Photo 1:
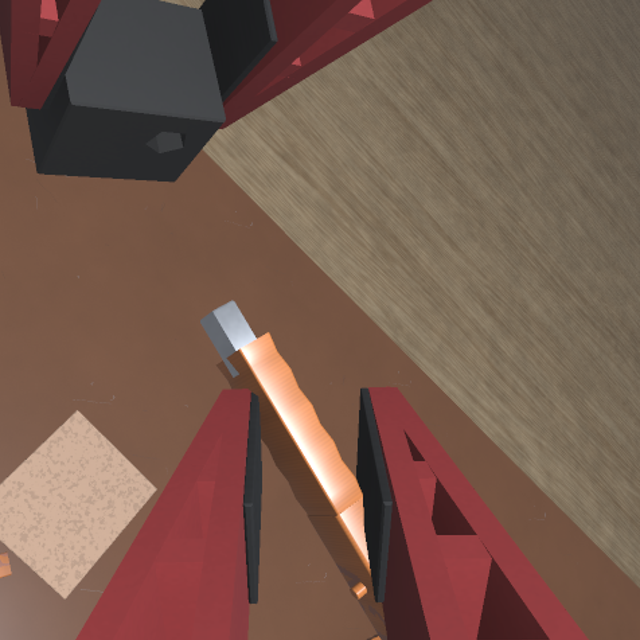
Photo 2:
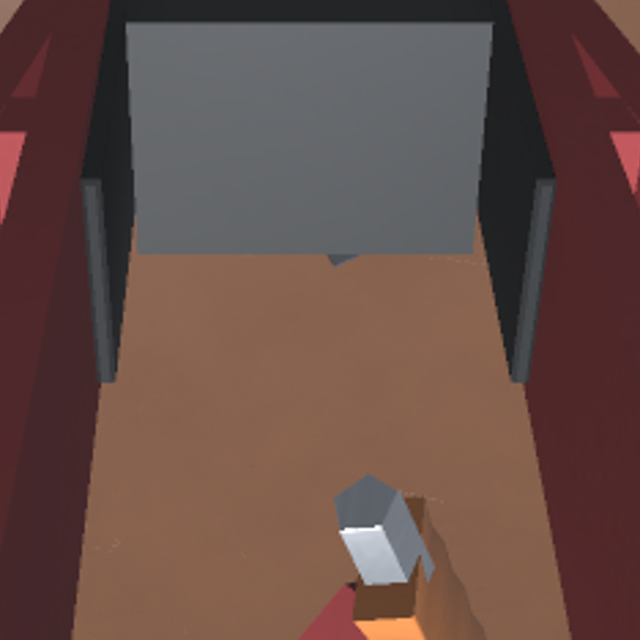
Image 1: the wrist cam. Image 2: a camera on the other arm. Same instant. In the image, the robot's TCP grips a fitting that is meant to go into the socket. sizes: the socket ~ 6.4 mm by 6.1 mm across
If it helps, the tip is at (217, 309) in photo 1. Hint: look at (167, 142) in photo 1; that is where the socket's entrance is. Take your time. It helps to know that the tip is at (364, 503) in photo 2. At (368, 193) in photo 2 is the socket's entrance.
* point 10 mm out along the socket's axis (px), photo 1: (179, 200)
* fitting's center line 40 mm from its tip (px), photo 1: (356, 541)
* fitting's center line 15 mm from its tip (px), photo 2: (419, 618)
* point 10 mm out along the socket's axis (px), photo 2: (364, 293)
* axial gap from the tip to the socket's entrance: 29.3 mm
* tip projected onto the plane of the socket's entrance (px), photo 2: (377, 227)
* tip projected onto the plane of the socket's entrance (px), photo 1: (179, 129)
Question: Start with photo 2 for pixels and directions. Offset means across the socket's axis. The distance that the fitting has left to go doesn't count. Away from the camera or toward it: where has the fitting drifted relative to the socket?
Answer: Toward it
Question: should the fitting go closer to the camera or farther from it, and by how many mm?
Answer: farther from the camera, 3.9 mm
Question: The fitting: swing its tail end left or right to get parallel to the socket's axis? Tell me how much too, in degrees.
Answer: left, 21°
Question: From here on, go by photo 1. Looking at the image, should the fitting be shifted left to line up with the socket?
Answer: Yes
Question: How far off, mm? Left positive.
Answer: -2.3 mm
